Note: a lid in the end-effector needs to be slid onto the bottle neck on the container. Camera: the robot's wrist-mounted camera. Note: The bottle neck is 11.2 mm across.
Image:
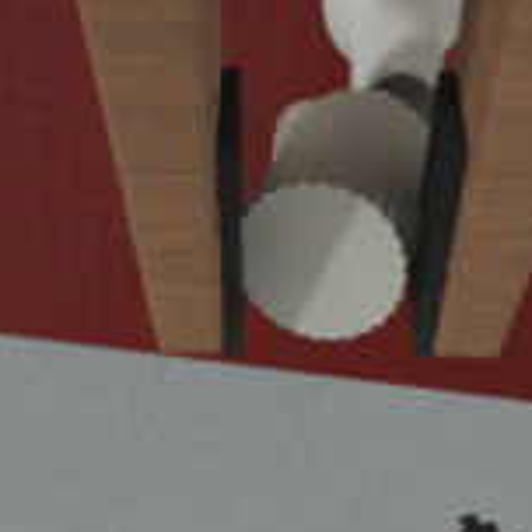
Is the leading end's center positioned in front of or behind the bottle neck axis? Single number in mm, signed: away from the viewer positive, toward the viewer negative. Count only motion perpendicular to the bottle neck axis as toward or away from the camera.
0
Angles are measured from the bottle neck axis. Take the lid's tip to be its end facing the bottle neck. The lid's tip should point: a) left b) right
a
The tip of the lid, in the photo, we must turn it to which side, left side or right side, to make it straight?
left
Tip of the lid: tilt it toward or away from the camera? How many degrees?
Toward, 8°
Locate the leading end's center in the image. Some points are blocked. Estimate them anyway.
(361, 165)
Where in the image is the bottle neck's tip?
(398, 110)
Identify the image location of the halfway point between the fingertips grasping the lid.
(327, 317)
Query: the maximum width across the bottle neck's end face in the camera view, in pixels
95 px
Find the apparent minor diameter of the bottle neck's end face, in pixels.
85 px
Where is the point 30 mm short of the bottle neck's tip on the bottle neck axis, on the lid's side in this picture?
(402, 277)
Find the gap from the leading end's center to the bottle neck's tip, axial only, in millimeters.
10 mm
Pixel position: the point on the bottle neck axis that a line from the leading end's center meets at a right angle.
(399, 161)
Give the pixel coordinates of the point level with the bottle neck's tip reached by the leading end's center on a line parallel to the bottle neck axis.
(361, 114)
